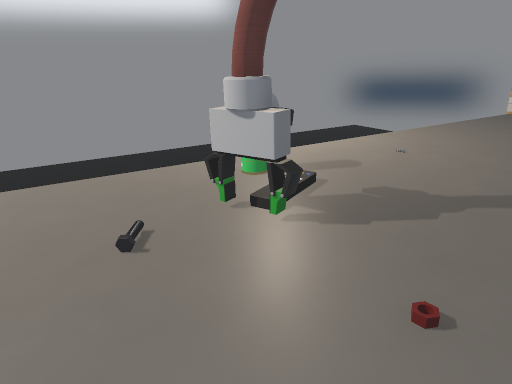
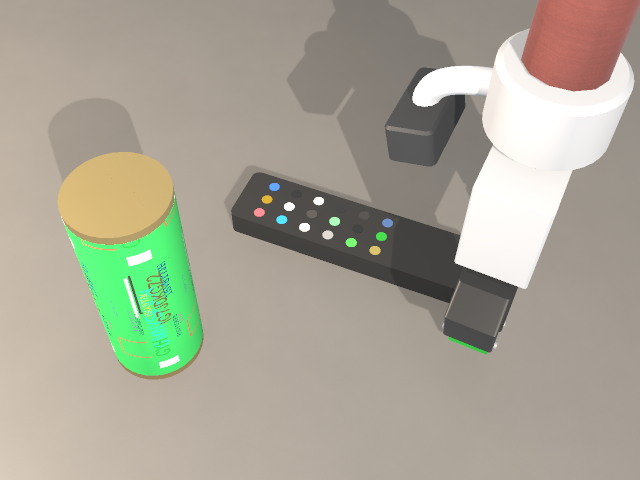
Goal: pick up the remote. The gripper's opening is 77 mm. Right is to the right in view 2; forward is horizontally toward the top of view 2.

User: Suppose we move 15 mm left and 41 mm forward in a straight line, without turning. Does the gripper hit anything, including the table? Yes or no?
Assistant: Yes
